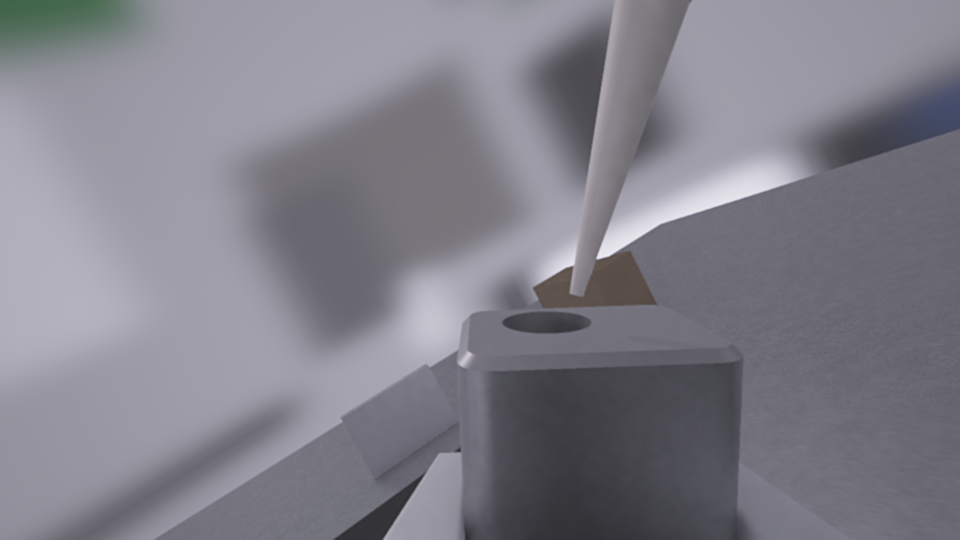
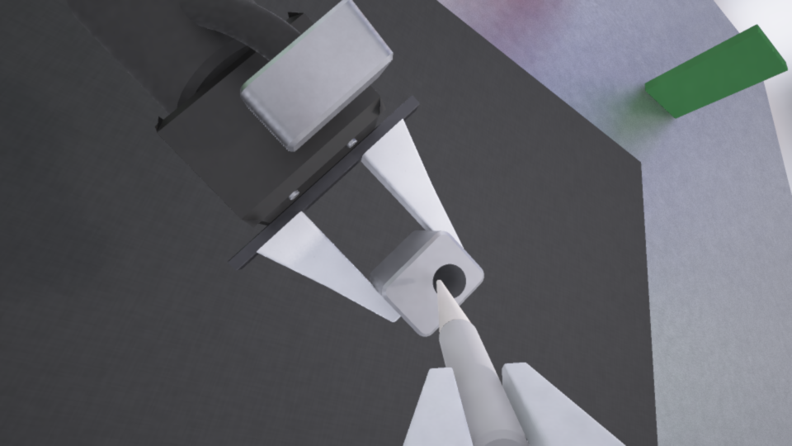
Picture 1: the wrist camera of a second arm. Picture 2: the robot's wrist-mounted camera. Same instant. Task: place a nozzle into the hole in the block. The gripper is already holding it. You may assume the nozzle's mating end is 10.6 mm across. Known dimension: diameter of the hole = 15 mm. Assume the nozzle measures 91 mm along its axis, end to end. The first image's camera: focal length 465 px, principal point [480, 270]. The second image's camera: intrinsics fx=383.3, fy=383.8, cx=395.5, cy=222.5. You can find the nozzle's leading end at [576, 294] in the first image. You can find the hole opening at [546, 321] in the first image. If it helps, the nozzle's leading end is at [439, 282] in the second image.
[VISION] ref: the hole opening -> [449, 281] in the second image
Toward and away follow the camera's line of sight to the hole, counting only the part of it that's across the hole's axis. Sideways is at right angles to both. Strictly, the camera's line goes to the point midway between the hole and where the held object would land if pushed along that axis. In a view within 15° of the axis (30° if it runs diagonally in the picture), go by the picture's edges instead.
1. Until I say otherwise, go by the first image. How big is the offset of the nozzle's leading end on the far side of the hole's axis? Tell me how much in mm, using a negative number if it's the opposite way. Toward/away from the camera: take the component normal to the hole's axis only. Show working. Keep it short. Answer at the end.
The first image: tip at [576, 294], hole at [546, 321]
The second image: tip at [439, 282], hole at [449, 281]
Let g be the gap along the axis, d the offset away from the first image's camera, and s the offset to the right in the first image
s ≈ 4.9 mm
In the first image it looks 4.2 mm out along the axis: 0.97 g + 0.25 d - 0.01 s = 4.2
In the second image it looks -3.8 mm out along the axis: 0.34 g + 0.79 d - 0.51 s = -3.8
Solving: g = 5.4 mm, d = -4.0 mm
Final answer: -4.0
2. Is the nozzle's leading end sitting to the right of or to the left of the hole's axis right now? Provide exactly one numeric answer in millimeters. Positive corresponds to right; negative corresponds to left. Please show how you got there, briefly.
Tip at [576, 294], hole at [546, 321]
Gap along the axis ≈ 5.4 mm
Pushed straight in, it lands at [576, 327]
Its miss has a component of 30.2 px right
Scale that way ≈ 6.19 px/mm
Offset = 30.2 / 6.19 = 4.9 mm
Final answer: +4.9
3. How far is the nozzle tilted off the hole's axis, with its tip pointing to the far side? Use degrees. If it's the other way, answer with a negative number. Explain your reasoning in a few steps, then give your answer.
If it were straight, the nozzle would be seen about 79° from end-on
It's seen about 84° from end-on
Its tail end leans 84 - 79 = 5° to the far side, so its tip points to the near side
Final answer: -5
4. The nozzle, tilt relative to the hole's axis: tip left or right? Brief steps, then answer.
Tip at [576, 294]
30 mm back along its center line: [625, 103]
If it were straight, that would be at [574, 96]
The difference has a component of 52.3 px right
At about 6.89 px/mm, that's 52.3 / 6.89 = 7.6 mm
Its tail end leans asin(7.6 / 30) = 15° that way, so its tip points left
Final answer: Left
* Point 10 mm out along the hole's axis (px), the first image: [545, 262]
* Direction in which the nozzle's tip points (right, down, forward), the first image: [-0.23, 0.97, 0.10]
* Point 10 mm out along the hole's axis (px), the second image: [457, 285]
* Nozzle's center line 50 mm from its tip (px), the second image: [460, 343]
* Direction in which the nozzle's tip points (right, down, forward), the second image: [-0.01, -0.19, 0.98]
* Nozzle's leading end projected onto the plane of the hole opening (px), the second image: [435, 280]
